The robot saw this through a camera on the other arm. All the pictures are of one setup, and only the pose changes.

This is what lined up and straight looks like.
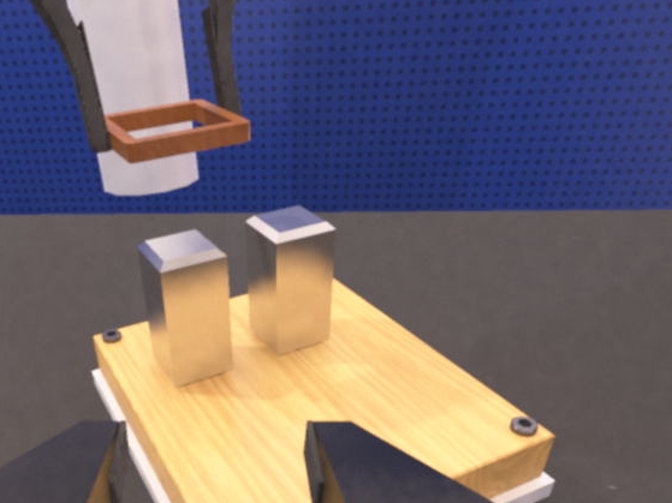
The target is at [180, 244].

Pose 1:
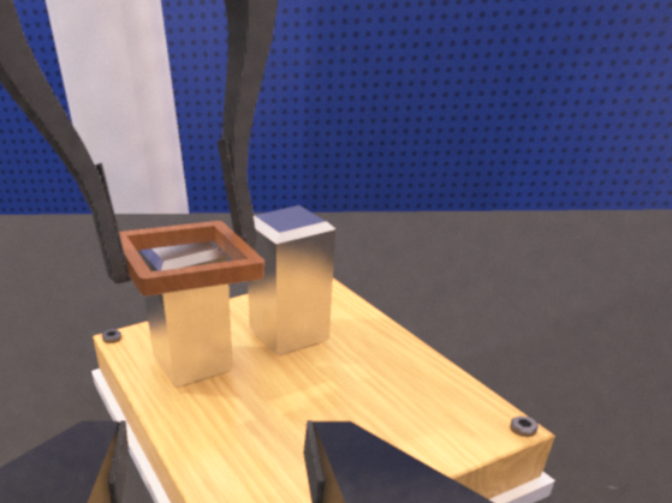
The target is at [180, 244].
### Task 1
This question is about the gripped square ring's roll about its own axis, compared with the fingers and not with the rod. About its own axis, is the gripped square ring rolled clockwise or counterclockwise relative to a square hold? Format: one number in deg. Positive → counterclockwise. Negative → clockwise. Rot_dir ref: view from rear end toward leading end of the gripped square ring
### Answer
-5.9

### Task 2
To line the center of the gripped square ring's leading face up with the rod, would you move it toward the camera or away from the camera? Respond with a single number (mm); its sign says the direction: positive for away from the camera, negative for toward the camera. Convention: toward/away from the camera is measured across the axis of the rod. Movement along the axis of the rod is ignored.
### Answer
15.9

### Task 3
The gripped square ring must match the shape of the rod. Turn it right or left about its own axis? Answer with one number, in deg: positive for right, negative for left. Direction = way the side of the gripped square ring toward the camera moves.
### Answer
3.9

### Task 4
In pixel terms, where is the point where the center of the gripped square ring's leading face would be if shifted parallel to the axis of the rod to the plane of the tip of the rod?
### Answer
[186, 269]

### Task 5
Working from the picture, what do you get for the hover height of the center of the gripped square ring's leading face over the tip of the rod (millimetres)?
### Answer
1.6 mm
